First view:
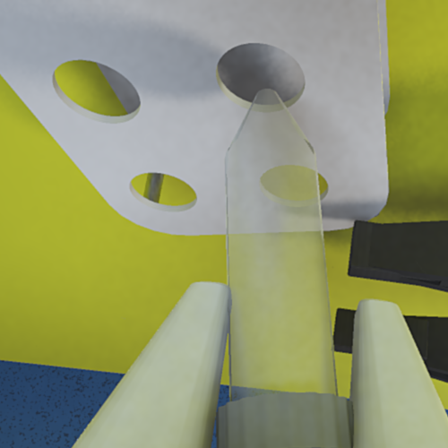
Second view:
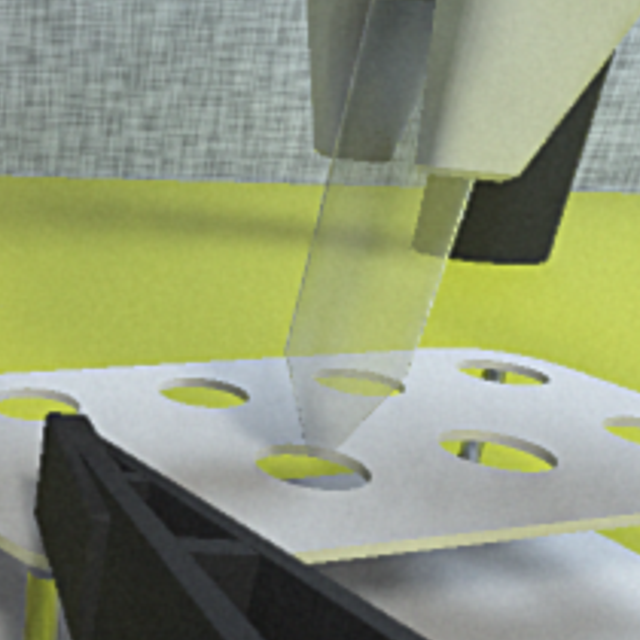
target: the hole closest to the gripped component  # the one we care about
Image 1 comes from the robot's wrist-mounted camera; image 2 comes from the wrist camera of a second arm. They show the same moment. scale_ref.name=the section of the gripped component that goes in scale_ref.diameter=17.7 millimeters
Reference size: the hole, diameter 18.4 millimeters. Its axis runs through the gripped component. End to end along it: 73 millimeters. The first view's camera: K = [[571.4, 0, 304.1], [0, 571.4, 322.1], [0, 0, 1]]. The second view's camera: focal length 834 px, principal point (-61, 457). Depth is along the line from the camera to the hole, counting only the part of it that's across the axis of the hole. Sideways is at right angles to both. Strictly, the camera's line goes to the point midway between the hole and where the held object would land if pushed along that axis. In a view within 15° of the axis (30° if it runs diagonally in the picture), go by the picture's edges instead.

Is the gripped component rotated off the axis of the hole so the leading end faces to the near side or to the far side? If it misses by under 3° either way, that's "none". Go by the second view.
Far side
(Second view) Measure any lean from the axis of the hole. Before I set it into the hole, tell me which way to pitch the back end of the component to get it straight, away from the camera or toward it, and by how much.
Away from the camera by 7°
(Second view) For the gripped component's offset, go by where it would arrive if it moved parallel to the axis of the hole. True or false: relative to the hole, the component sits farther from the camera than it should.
False
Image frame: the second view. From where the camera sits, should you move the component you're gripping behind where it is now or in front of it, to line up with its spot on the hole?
Behind
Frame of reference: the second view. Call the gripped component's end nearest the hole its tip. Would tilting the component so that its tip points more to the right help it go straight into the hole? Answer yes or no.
yes
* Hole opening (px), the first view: (260, 80)
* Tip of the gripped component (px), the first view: (266, 96)
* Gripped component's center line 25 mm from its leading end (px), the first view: (272, 201)
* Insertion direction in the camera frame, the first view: [0.07, -0.92, 0.38]
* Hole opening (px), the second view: (311, 466)
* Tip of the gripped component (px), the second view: (319, 447)
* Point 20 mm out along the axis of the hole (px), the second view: (336, 351)
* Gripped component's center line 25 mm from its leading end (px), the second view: (361, 303)
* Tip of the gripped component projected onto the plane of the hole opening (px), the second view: (314, 470)
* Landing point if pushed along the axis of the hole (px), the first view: (268, 81)
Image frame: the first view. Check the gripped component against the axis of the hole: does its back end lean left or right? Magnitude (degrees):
8° right
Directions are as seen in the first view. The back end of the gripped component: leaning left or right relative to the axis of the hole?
Right
